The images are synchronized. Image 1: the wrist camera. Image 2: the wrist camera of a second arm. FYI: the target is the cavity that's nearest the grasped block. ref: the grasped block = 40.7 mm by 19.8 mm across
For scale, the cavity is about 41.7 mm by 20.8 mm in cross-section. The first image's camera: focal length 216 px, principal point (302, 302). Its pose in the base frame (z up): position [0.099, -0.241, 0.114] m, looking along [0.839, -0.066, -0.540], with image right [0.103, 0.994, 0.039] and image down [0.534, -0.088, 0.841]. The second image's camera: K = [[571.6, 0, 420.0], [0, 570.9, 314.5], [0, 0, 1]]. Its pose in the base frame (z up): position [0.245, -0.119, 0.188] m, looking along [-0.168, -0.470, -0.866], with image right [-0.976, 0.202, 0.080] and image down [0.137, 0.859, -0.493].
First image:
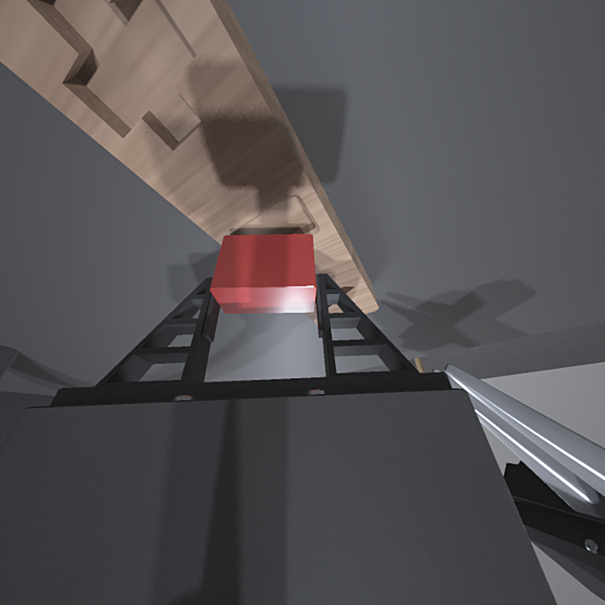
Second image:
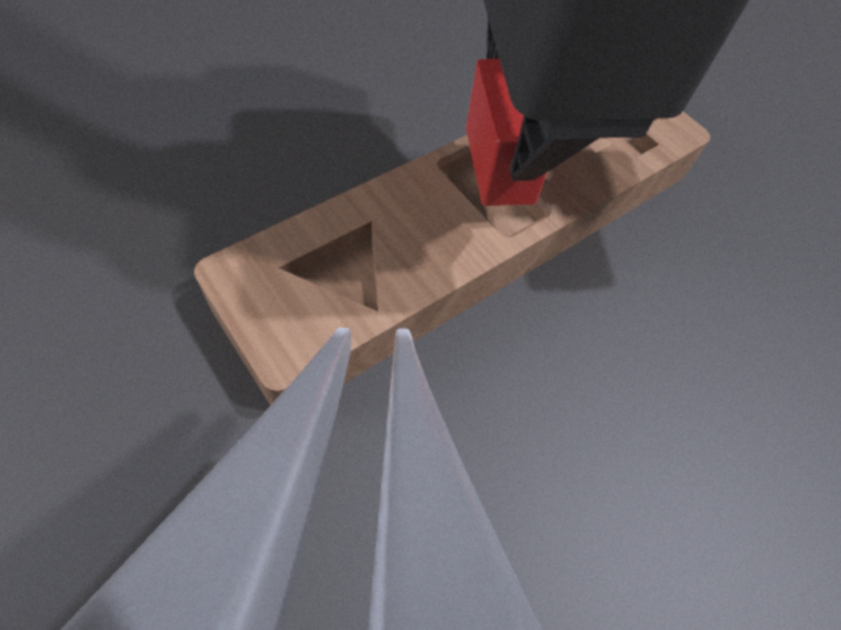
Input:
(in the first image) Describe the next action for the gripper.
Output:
Roll the grasped block 29° anticlockwise, as seen from its tail end. Then guide it straight in.
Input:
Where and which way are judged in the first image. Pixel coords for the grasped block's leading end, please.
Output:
(270, 250)
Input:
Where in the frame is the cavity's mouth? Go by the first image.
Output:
(272, 233)
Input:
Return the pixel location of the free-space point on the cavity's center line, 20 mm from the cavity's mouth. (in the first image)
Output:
(270, 262)
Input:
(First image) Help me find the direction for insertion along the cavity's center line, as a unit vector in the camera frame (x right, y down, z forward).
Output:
[-0.04, -0.84, 0.54]
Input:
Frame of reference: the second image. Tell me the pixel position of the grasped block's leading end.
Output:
(499, 164)
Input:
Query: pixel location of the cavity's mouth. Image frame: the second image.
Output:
(493, 187)
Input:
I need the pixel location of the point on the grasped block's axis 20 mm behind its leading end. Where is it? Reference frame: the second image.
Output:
(510, 120)
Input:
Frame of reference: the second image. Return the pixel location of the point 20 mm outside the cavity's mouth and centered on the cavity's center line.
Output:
(503, 148)
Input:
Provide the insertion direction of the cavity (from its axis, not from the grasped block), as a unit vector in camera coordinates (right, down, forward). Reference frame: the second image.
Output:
[-0.08, 0.49, 0.87]
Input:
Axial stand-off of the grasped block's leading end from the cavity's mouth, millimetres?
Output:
12 mm
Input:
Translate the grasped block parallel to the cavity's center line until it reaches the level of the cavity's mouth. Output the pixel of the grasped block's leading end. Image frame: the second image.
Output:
(493, 186)
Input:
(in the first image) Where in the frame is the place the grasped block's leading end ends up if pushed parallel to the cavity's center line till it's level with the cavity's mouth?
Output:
(271, 233)
